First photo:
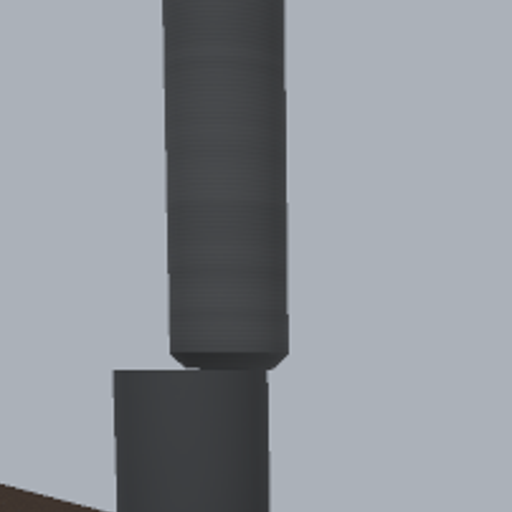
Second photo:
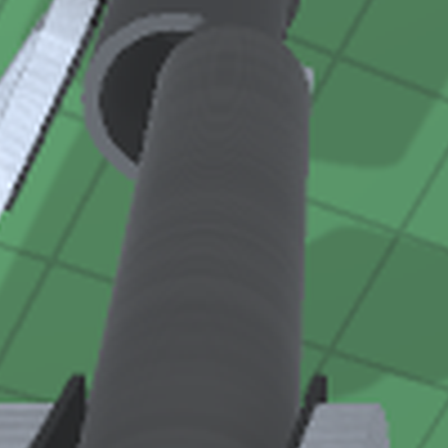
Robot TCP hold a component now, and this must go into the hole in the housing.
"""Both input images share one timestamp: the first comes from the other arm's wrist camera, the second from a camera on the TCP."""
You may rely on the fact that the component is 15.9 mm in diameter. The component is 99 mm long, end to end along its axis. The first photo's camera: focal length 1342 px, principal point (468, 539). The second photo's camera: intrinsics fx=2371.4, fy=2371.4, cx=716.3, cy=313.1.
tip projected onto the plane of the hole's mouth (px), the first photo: (229, 370)
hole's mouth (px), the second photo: (179, 105)
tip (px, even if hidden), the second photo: (234, 91)
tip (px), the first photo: (229, 368)
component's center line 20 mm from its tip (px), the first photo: (227, 218)
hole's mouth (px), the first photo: (190, 370)
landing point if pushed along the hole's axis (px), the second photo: (234, 90)
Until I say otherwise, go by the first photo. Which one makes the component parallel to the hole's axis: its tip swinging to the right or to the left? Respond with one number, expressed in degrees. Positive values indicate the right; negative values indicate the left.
0.4
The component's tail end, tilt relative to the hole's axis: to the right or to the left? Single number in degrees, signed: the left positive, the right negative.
-0.4
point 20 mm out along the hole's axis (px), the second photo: (165, 177)
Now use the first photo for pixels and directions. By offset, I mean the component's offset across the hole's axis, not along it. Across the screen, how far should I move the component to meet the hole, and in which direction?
5.1 mm to the left
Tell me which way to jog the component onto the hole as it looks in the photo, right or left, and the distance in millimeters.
Left, 5.1 millimeters
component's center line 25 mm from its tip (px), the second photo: (223, 177)
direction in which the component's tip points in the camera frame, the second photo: [-0.14, -0.42, 0.90]
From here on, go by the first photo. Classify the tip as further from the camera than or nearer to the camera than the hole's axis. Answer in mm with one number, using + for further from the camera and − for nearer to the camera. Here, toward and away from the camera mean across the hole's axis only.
3.0
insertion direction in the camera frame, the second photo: [-0.13, -0.43, 0.89]
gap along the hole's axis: 0.2 mm
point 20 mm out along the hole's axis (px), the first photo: (186, 216)
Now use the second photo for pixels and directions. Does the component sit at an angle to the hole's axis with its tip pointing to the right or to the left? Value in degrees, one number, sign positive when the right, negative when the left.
-0.4
